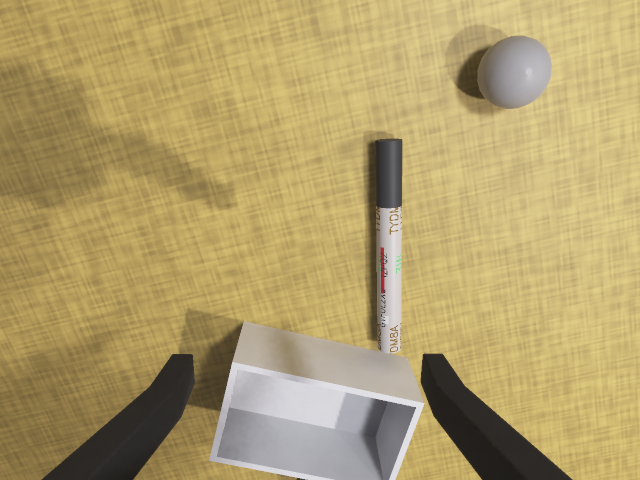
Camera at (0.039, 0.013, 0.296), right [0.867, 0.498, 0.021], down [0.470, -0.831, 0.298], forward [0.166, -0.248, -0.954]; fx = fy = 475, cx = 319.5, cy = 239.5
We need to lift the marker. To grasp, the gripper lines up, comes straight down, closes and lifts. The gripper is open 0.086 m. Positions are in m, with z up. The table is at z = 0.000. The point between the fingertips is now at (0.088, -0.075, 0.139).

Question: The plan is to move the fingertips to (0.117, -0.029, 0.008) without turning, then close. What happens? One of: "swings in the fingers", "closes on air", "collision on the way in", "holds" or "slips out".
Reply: holds

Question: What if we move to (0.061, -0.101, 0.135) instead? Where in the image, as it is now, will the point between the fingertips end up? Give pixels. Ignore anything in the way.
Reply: (216, 385)

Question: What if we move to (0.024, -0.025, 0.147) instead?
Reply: (210, 177)

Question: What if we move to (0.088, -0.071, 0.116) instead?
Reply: (312, 332)

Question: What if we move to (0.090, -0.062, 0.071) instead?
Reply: (324, 277)
